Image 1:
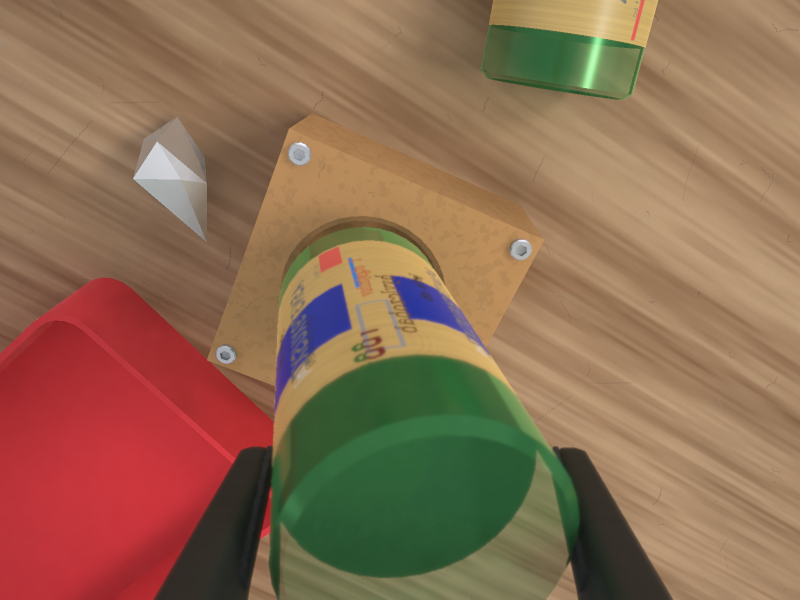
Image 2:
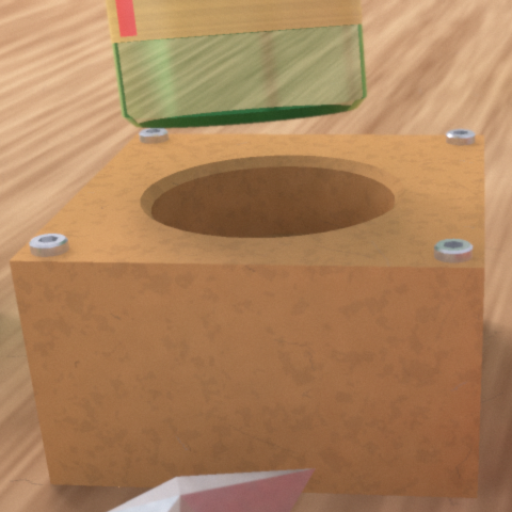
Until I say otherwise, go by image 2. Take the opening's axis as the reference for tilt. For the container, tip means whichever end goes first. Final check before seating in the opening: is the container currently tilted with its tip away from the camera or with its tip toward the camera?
It is tilted with its tip 10° toward the camera.
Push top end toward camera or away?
toward
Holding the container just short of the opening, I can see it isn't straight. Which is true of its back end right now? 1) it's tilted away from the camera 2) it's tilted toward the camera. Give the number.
1
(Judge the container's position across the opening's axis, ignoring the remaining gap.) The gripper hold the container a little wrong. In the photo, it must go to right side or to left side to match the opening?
Right side
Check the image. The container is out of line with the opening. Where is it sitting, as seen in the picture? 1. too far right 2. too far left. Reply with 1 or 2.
2
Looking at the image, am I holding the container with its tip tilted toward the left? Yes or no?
No
